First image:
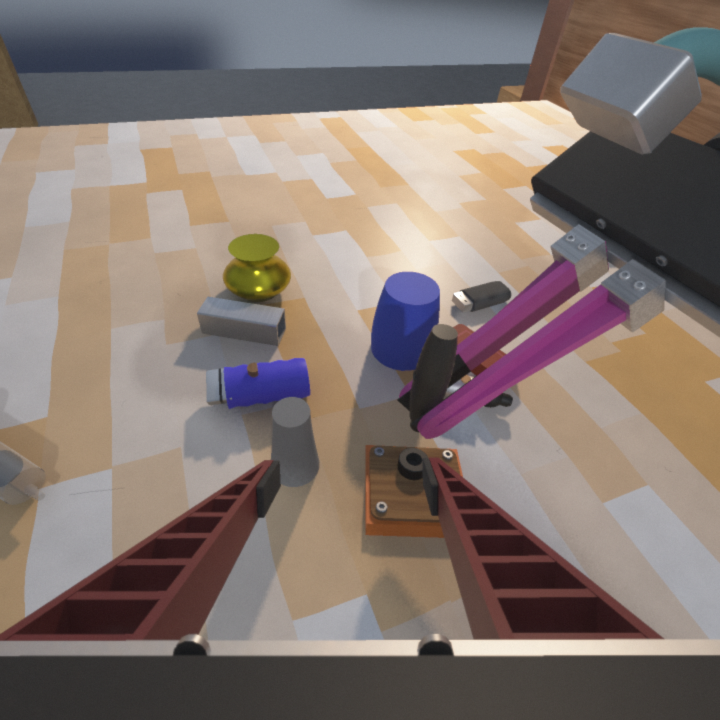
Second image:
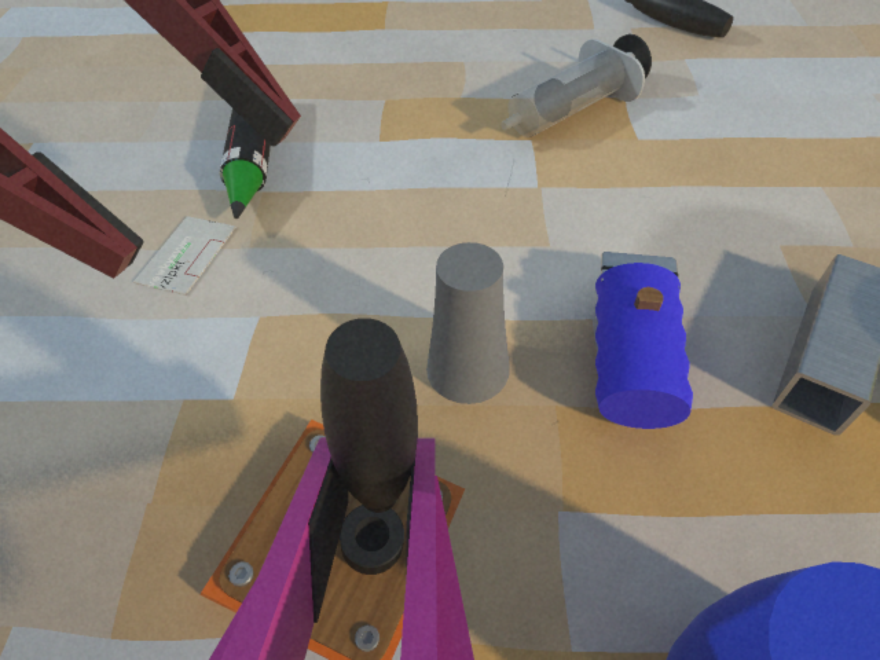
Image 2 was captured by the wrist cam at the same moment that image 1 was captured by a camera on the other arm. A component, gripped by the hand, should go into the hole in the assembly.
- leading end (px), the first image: [418, 426]
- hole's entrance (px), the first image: [414, 459]
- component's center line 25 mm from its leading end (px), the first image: [427, 392]
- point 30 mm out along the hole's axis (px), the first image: [422, 421]
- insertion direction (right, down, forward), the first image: [-0.07, 0.78, 0.62]
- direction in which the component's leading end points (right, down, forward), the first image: [-0.10, 0.75, 0.65]
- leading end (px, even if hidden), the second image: [379, 494]
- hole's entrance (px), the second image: [372, 533]
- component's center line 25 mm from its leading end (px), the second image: [374, 449]
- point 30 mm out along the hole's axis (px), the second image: [372, 491]
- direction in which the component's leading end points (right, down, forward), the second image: [-0.04, 0.57, 0.82]
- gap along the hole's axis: 25.5 mm
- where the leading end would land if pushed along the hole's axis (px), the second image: [377, 529]
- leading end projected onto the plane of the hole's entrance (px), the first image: [411, 457]
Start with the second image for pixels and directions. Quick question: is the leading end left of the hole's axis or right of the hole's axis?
right
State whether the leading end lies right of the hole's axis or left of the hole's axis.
right
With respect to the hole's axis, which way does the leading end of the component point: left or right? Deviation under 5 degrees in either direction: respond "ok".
ok
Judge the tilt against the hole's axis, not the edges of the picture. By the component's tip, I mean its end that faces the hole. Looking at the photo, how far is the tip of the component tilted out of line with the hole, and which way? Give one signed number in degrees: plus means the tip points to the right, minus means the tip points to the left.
3°
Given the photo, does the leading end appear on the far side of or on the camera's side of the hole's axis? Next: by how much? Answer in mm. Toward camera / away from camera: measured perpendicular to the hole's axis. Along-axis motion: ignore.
1.1 mm to the far side
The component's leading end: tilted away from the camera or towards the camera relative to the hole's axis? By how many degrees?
1 degree away
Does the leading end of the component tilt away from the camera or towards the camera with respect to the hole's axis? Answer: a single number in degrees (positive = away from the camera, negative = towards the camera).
1
